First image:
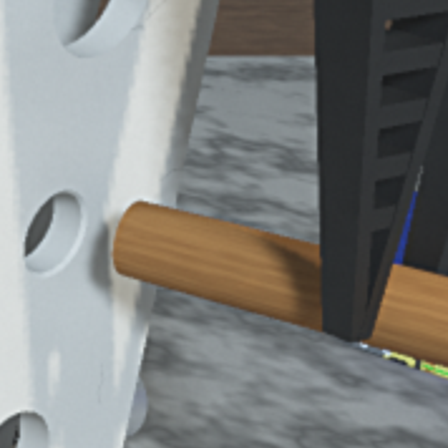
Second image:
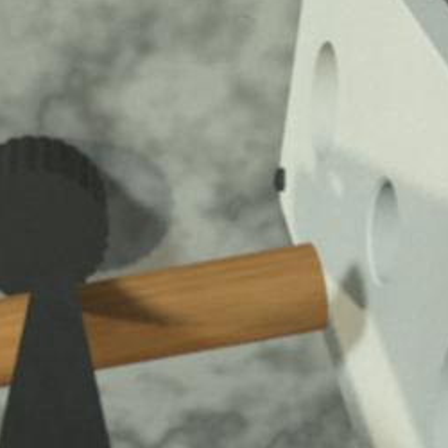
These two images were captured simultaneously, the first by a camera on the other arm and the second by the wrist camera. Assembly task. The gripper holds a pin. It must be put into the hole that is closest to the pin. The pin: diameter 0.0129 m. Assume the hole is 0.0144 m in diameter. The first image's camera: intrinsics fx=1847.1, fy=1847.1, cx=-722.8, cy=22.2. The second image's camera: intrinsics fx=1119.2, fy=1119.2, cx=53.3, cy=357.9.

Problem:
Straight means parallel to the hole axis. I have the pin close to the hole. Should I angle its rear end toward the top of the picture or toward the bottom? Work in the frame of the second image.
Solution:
Top

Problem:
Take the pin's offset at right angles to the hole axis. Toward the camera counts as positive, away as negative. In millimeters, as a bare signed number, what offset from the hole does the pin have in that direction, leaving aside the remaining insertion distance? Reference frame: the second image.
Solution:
-3.3

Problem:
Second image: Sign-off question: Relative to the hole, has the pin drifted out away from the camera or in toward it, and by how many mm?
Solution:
Out away from the camera, 3.3 mm

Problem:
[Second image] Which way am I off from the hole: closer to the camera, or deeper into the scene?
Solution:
Deeper into the scene.

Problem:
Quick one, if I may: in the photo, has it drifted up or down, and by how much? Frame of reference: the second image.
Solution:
Down, 7.7 mm

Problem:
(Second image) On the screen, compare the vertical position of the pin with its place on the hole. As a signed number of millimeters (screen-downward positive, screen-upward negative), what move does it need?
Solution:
-7.7 mm

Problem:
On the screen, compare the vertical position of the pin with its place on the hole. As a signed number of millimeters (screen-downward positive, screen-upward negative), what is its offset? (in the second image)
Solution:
+7.7 mm
